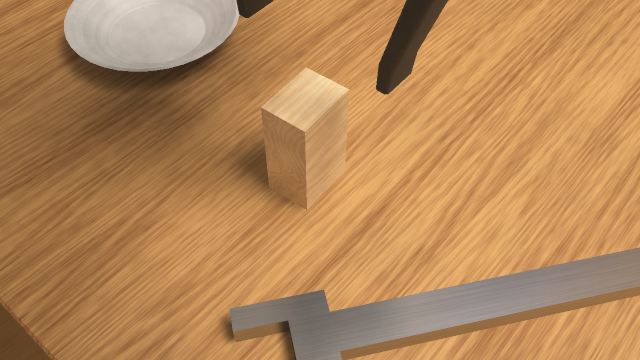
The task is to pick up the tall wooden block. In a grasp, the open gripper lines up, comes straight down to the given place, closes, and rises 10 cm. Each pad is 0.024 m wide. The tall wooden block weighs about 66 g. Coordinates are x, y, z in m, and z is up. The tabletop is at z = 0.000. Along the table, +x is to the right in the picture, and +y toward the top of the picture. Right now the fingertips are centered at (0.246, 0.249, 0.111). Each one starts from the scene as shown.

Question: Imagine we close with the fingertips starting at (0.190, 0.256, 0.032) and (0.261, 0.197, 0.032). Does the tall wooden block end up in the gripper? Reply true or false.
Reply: true

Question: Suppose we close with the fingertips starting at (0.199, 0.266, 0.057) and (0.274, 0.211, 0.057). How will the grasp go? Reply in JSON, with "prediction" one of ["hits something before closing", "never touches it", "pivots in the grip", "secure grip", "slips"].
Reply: {"prediction": "secure grip"}

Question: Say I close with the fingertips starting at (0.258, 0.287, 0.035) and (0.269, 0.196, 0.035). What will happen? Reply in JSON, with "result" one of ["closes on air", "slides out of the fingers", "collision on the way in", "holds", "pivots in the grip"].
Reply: {"result": "slides out of the fingers"}

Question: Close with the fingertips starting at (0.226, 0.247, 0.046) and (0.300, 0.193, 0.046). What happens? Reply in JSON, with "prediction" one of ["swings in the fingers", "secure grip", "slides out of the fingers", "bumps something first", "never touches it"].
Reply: {"prediction": "bumps something first"}

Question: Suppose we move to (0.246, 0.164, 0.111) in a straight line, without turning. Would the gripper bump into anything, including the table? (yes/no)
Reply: no

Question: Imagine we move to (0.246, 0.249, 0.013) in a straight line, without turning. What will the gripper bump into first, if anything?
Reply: Nothing

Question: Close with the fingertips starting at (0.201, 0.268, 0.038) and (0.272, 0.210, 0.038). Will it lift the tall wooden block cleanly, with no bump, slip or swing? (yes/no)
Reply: yes

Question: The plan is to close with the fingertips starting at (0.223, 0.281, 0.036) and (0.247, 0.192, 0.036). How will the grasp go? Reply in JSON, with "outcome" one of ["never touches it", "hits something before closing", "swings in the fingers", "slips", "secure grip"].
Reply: {"outcome": "secure grip"}

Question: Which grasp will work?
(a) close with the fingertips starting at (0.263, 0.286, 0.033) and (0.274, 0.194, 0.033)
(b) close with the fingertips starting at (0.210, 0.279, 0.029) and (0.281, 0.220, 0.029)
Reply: (b)

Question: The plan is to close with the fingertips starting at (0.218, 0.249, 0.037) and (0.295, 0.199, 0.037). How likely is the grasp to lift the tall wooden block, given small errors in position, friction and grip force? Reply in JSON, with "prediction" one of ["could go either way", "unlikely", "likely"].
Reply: {"prediction": "likely"}
